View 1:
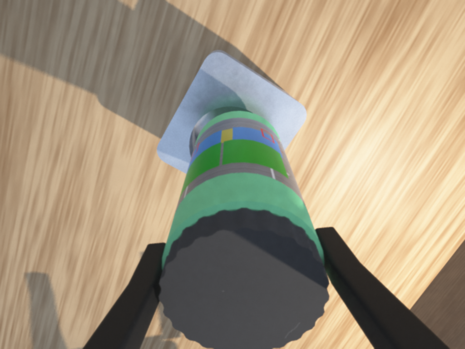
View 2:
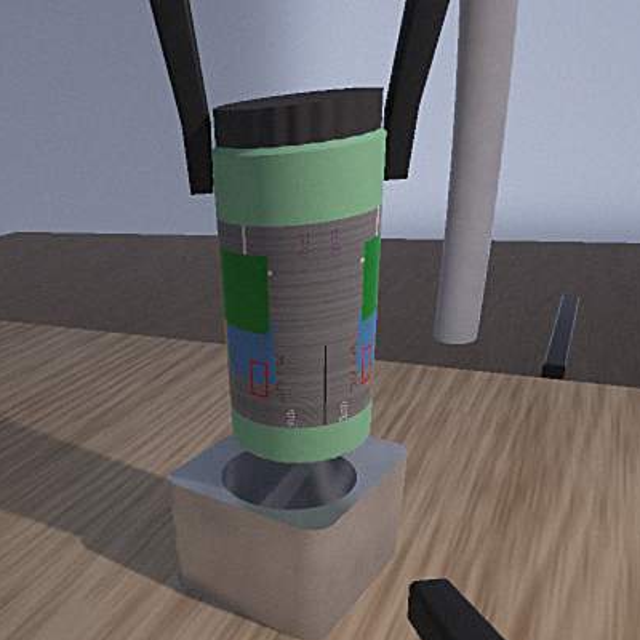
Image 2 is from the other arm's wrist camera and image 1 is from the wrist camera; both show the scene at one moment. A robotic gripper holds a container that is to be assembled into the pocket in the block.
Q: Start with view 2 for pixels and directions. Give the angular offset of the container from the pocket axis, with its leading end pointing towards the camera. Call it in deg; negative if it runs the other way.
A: -4
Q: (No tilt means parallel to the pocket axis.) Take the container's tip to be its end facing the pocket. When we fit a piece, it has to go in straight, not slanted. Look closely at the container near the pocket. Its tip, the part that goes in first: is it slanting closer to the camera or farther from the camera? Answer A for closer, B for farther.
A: B
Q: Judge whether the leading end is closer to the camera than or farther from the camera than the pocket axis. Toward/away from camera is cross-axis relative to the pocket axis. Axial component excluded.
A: Farther
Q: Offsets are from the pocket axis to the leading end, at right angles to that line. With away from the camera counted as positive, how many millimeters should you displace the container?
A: -3 mm
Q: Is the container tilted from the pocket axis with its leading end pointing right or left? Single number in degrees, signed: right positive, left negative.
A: 2
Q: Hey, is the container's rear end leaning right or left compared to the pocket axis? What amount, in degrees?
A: 2° left
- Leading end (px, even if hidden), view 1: (238, 152)
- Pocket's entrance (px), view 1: (230, 147)
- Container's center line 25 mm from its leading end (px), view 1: (238, 166)
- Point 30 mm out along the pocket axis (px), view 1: (231, 159)
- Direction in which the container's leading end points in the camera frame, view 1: [0.00, -0.44, 0.90]
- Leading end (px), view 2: (300, 430)
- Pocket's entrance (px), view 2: (288, 473)
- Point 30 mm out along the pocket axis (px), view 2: (288, 418)
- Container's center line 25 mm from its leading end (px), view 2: (299, 382)
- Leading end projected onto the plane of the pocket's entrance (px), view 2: (299, 471)
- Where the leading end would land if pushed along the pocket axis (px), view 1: (237, 144)
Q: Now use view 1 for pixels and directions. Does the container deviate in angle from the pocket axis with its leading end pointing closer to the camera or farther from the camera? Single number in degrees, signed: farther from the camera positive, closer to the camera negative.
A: -3
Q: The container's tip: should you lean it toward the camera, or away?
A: away
